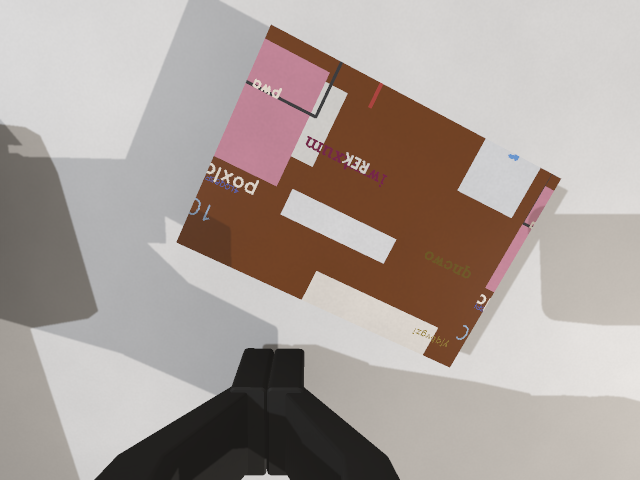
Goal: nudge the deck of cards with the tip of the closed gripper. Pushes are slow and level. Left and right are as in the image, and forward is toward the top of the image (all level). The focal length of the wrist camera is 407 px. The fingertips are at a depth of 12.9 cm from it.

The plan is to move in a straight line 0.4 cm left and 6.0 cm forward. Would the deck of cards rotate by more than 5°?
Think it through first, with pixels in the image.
The push goes from [274, 385] to [255, 197].
In the image, it goes mostly up.
The center of mass is at [363, 207].
The push's line passes left of the center of mass.
Pushing up, left of the center of mass, turns it clockwise.
Answer: Yes.

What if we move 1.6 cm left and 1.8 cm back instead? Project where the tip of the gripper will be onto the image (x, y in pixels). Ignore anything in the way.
[226, 436]
